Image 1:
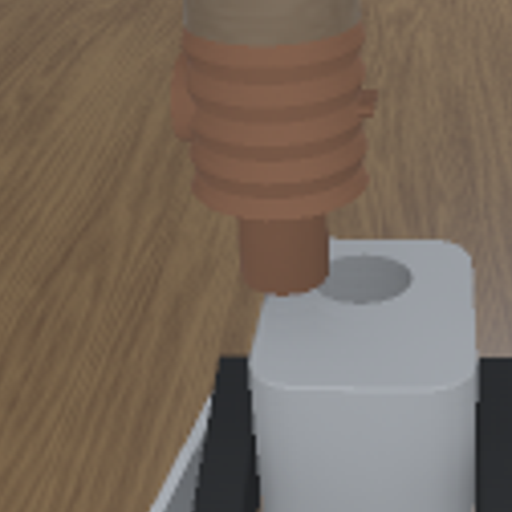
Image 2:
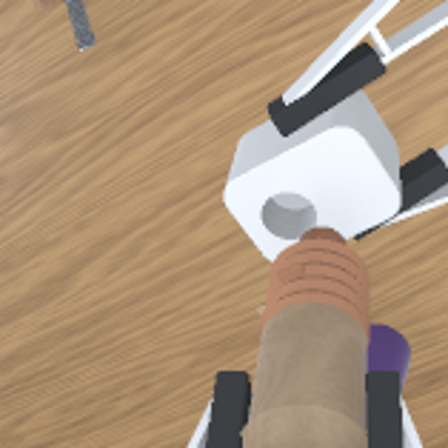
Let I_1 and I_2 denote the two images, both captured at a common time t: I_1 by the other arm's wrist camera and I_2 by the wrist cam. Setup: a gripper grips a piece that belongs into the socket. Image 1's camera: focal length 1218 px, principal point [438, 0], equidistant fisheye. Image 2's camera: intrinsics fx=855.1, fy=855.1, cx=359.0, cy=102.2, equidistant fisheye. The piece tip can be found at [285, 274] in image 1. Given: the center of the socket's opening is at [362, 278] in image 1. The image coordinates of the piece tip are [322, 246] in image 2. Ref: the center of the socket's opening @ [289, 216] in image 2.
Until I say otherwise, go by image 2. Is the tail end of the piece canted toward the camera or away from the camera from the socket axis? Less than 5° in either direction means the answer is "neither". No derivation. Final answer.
neither

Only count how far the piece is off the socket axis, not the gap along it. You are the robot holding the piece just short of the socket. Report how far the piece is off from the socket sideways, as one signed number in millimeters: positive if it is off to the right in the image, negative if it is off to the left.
+8.0 mm

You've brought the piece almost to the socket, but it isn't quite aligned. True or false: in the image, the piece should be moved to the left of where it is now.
True

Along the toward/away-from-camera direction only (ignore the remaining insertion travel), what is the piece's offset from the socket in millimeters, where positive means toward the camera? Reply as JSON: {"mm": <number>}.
{"mm": -5.1}
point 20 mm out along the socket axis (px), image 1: [357, 128]
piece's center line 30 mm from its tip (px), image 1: [272, 36]
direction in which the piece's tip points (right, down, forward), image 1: [0.00, 0.96, 0.29]
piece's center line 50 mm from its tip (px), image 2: [308, 409]
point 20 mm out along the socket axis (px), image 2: [280, 270]
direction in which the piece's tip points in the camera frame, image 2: [0.01, -0.42, 0.91]
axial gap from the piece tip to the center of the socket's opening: 2.2 mm
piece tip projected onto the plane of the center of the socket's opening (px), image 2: [323, 240]
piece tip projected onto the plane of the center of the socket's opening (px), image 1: [286, 290]
